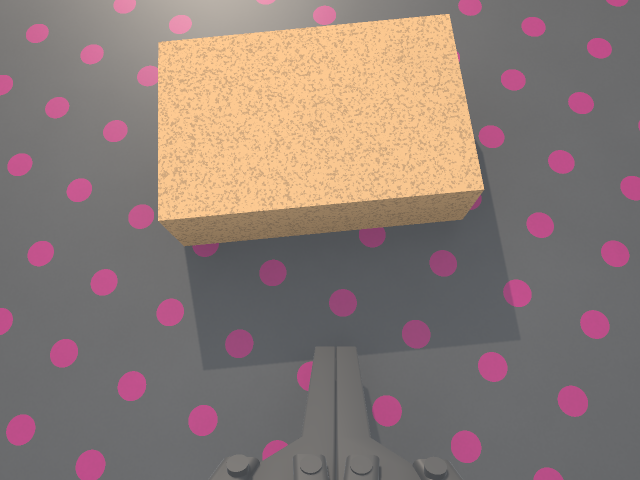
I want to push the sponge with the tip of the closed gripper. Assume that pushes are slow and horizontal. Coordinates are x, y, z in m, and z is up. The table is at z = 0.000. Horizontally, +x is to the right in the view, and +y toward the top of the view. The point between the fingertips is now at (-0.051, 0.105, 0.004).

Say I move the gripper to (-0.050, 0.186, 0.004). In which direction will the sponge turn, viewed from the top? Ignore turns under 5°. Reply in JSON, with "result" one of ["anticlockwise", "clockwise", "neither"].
{"result": "anticlockwise"}

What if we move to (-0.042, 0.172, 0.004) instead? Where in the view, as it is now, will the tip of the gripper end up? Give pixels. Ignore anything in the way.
(362, 153)
